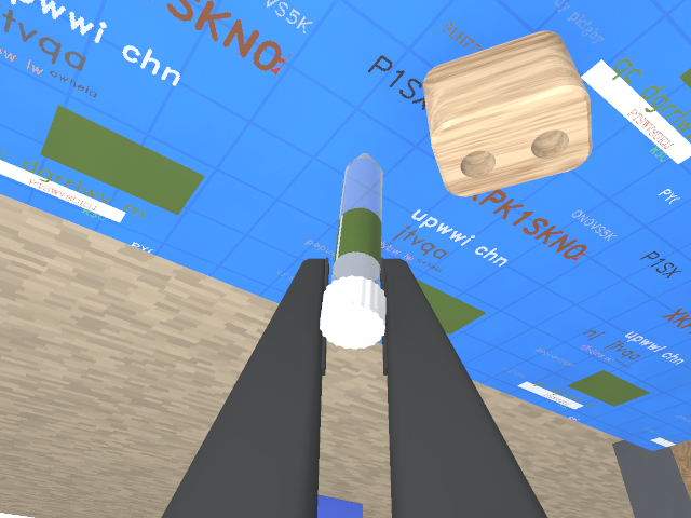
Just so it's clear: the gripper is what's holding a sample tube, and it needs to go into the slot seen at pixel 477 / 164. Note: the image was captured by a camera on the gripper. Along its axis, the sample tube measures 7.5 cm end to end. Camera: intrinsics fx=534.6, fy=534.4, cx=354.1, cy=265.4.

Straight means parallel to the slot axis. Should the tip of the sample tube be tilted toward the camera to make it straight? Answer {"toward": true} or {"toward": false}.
{"toward": true}
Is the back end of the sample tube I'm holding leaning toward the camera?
Yes.
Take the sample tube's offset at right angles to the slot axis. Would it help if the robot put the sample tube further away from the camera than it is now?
Yes
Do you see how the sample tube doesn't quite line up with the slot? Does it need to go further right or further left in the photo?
It needs to go further right.
